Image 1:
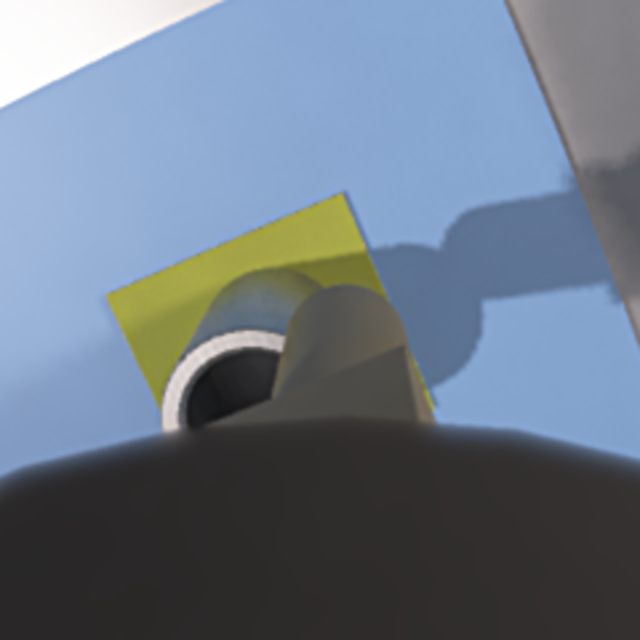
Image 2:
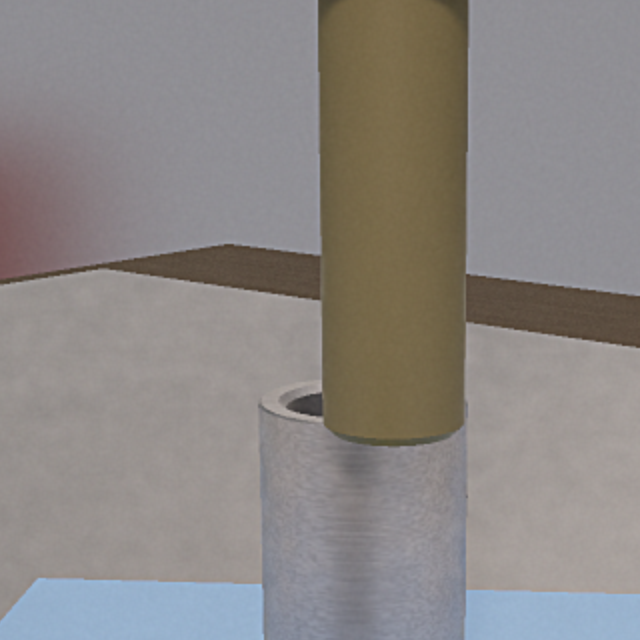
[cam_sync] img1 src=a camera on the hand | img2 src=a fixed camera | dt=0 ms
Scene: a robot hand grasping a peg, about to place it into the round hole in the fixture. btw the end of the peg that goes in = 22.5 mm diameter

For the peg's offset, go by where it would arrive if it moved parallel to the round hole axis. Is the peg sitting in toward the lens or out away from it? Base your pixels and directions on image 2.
in

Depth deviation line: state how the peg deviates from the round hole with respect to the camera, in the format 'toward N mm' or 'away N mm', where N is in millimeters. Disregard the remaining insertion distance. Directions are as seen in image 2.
toward 22.8 mm

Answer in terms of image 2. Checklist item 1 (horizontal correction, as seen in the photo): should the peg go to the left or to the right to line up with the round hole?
Left

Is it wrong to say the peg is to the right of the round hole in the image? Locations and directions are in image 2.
No
